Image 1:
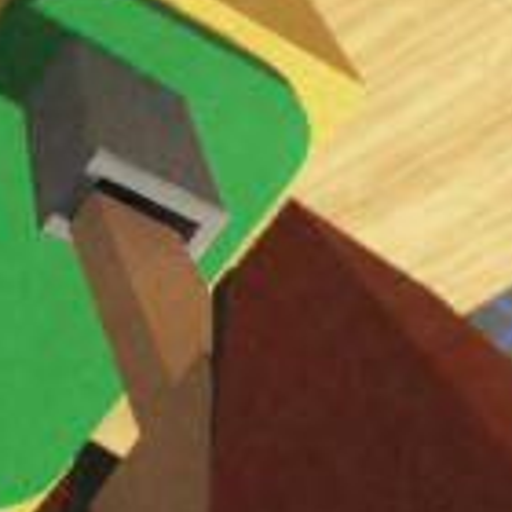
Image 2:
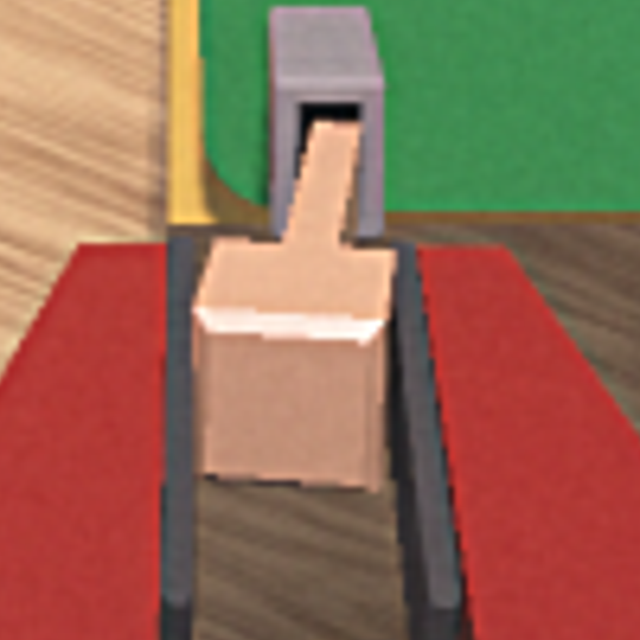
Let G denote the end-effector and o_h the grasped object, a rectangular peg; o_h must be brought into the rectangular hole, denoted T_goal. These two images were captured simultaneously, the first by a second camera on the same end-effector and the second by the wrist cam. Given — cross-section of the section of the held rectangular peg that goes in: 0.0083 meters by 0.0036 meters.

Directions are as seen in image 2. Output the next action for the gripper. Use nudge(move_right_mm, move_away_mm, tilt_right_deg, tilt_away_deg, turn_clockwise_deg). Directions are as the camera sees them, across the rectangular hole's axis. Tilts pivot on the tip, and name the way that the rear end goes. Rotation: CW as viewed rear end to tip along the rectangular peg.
nudge(-0.4, -0.8, 7, 1, -1)
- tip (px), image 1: (123, 227)
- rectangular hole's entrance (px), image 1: (134, 224)
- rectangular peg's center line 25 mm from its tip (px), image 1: (204, 415)
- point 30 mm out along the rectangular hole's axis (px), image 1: (204, 506)
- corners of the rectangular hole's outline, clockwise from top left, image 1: (101, 176), (200, 225), (166, 269), (67, 222)
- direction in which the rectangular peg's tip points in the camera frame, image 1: [-0.26, -0.38, 0.89]
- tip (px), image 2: (336, 173)
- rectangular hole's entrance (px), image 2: (329, 162)
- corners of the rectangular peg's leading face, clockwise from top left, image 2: (314, 121), (361, 123), (358, 224), (311, 221)
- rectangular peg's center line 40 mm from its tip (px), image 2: (288, 394)
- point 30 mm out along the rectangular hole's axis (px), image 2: (351, 318)
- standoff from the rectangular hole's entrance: 0.4 mm
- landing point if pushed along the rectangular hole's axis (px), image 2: (336, 171)
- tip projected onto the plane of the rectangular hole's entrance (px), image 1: (123, 225)
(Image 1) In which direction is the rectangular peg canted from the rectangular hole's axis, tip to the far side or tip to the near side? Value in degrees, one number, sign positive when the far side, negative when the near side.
+5
